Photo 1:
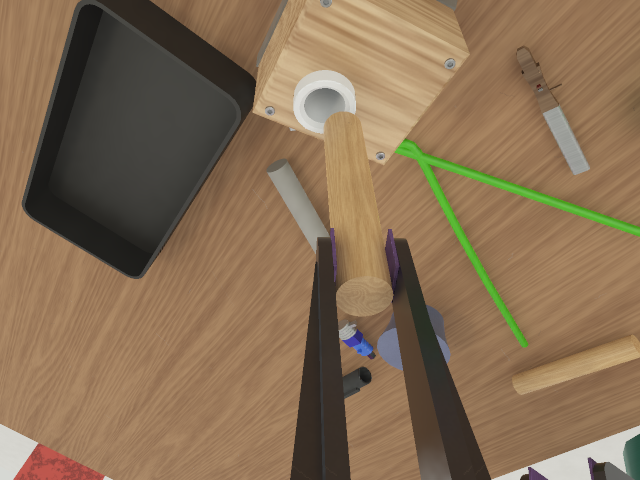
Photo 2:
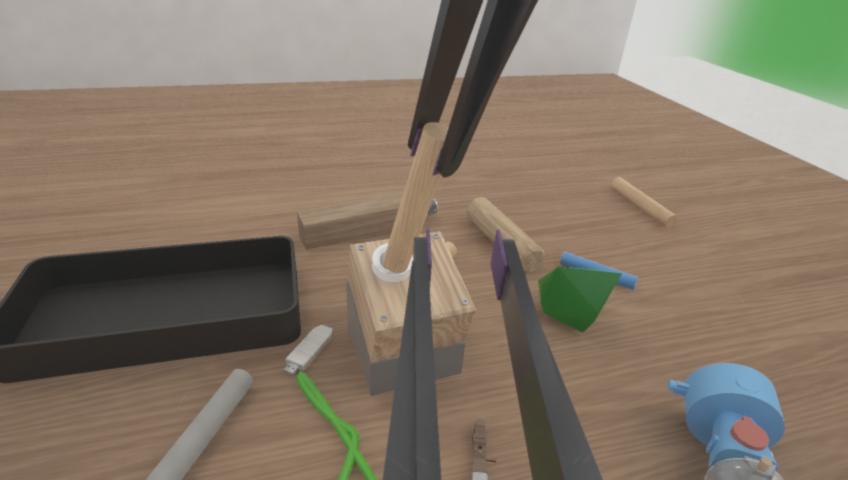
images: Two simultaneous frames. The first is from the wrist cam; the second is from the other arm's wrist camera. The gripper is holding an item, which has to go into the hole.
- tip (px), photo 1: (342, 129)
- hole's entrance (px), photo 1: (324, 108)
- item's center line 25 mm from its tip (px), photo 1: (347, 163)
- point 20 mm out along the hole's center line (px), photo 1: (325, 141)
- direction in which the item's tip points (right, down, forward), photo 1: [-0.03, -0.64, 0.76]
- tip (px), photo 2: (395, 263)
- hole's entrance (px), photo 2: (393, 258)
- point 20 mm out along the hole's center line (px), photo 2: (396, 235)
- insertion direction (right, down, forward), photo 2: [-0.15, 0.66, 0.74]
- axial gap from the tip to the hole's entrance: 6 mm
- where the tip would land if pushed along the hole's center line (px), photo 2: (394, 269)
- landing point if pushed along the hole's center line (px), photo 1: (342, 119)
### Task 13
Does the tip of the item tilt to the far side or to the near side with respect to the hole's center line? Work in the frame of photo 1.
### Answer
far side
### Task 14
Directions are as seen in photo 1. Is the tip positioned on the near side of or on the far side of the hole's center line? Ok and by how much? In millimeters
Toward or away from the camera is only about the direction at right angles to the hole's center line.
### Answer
far side, 5 mm
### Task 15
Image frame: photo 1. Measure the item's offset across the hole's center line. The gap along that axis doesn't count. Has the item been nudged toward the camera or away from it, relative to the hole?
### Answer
Away from it
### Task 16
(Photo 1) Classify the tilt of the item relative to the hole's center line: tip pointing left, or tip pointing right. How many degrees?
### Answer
left, 1.7°
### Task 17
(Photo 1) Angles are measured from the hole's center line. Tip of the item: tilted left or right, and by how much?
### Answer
Left by 1.7°
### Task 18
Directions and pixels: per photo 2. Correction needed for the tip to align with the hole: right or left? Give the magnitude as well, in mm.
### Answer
left, 2 mm
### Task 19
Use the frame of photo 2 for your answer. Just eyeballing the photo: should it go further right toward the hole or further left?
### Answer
It should go further left.
